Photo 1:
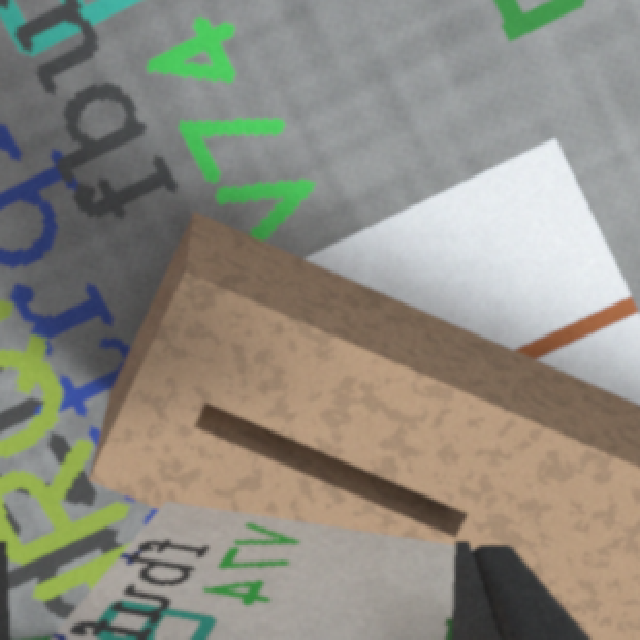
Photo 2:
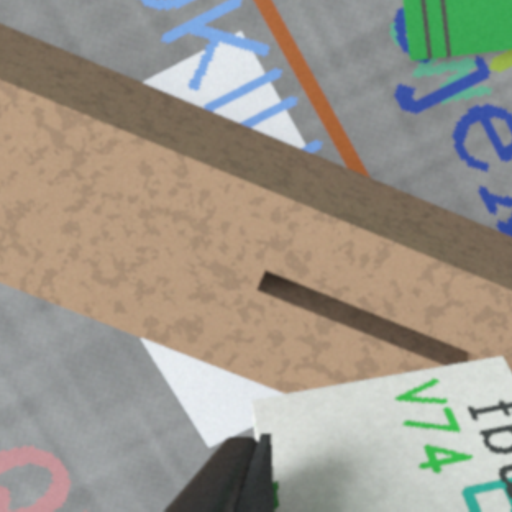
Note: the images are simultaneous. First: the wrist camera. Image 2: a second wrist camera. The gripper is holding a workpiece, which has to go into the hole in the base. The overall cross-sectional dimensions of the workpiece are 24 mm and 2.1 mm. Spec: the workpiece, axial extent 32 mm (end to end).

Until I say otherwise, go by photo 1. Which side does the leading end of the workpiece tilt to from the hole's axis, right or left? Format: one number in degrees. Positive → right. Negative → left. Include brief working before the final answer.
Leading end at (316,536)
10 mm back along its center line: (283,600)
If it were straight, that would be at (323,621)
The difference has a component of 38.2 px left
At about 14.79 px/mm, that's 38.2 / 14.79 = 2.6 mm
Its rear end leans asin(2.6 / 10) = 15° that way, so its leading end points right
Answer: 15

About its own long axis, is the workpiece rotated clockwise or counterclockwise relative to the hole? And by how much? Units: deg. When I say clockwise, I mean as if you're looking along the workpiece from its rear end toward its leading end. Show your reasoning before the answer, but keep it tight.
Across its leading end, its midline runs from (166,513) to (477,561)
Matched to the hole, that would run from (180,453) to (461,624)
So it's rolled about 24° counterclockwise
Answer: 24° counterclockwise

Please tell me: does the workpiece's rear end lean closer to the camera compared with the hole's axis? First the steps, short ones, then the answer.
Leading end at (316,536)
10 mm back along its center line: (283,600)
If it were straight, that would be at (323,621)
The difference has a component of 20.6 px closer to the camera
At about 13.34 px/mm, that's 20.6 / 13.34 = 1.5 mm
Its rear end leans asin(1.5 / 10) = 9° that way, so its leading end points farther from the camera
Answer: yes

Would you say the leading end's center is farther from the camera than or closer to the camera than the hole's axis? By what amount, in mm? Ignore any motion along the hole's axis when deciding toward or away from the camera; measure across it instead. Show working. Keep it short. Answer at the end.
Photo 1: leading end at (316,536), hole at (331,470)
Photo 2: leading end at (381,385), hole at (368,323)
Let g be the gap along the axis, d the offset away from photo 1's camera, and s the offset to the right in photo 1
s ≈ -1.8 mm
In photo 1 it looks 4.6 mm out along the axis: 0.5 g + 0.87 d + 0.01 s = 4.6
In photo 2 it looks 5.4 mm out along the axis: 0.46 g - 0.86 d + 0.22 s = 5.4
Solving: g = 10.9 mm, d = -0.9 mm
Answer: 0.9 mm closer

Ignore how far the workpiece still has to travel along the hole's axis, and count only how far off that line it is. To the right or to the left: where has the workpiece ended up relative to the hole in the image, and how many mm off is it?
To the left, 1.8 mm

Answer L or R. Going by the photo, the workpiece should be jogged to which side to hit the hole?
R
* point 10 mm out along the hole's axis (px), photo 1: (339,539)
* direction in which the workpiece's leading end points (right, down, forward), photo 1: [0.29, -0.05, 0.96]
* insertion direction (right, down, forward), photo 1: [0.02, -0.18, 0.98]
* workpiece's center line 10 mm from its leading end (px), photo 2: (407,459)
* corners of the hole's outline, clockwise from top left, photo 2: (265,269), (479,356), (469,375), (256,290)
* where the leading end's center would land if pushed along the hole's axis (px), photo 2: (386,329)
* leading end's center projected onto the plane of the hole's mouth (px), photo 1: (309,462)
